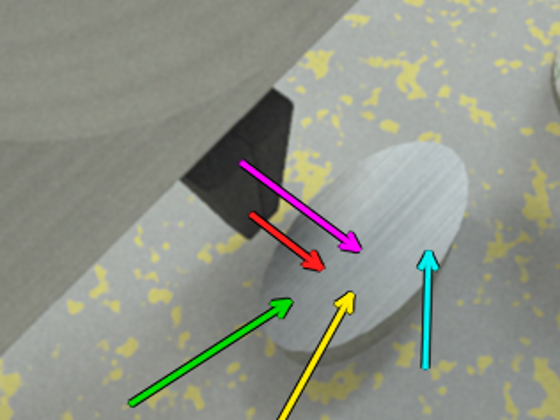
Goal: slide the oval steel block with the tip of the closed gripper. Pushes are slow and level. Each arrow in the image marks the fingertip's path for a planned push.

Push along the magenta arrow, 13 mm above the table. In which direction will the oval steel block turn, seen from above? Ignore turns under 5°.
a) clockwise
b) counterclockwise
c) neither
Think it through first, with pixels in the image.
The push goes from (242, 163) to (357, 248).
In the image, it goes mostly right.
The center of mass is at (368, 255).
The push's line passes through the center of mass.
Pushing right, through the center of mass, slides it with almost no turn.
Answer: c
